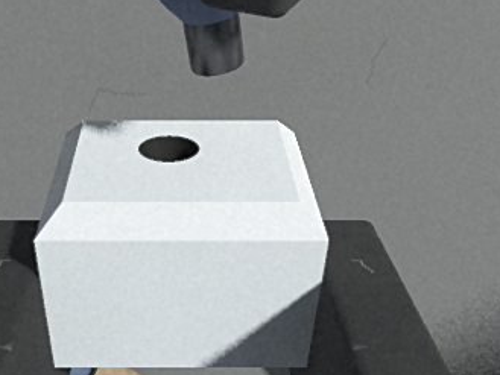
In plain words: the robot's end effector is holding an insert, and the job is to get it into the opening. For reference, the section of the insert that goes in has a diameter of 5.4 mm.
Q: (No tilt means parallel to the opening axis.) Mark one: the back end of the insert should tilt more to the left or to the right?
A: right

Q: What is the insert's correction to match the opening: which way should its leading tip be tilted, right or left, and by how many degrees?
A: Left, 11 degrees

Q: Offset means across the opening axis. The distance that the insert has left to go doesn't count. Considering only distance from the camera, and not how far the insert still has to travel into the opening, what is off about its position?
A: It is too far from the camera

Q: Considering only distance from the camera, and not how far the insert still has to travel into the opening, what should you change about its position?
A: Move it closer to the camera

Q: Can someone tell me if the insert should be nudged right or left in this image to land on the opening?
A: It should be nudged left.

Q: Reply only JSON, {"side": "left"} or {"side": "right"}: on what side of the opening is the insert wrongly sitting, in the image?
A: {"side": "right"}
